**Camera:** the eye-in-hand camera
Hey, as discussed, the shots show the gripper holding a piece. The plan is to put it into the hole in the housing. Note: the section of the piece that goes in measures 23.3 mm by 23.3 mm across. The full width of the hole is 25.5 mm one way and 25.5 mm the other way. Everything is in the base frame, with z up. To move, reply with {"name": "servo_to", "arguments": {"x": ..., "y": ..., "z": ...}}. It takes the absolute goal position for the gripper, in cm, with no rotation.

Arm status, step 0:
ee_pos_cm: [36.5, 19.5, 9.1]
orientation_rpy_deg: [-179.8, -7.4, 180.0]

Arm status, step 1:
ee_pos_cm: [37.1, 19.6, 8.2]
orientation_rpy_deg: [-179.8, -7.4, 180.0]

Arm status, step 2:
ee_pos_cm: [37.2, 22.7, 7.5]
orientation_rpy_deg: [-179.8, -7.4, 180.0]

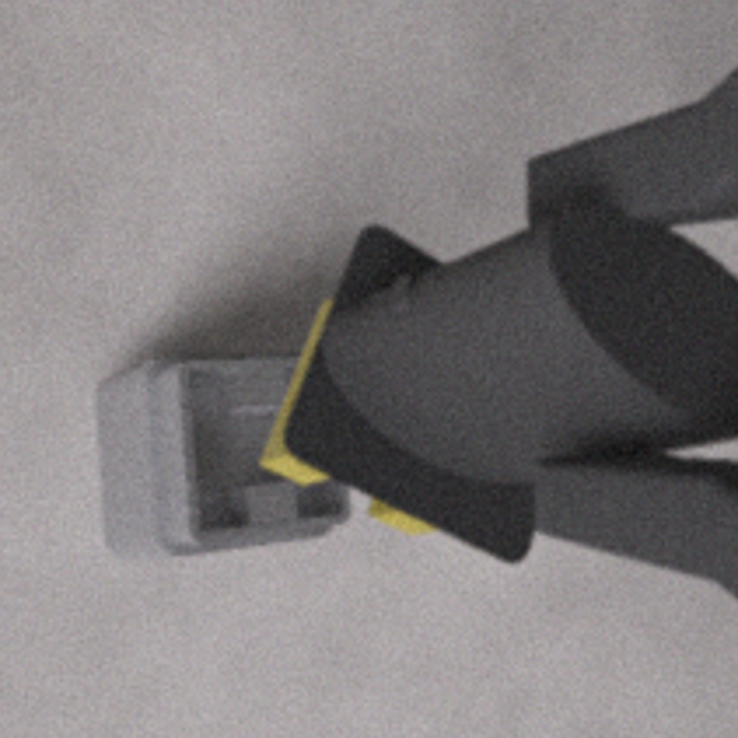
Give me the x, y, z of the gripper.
[37.2, 22.7, 7.5]
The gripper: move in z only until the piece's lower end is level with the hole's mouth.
{"name": "servo_to", "arguments": {"x": 37.2, "y": 22.7, "z": 2.9}}
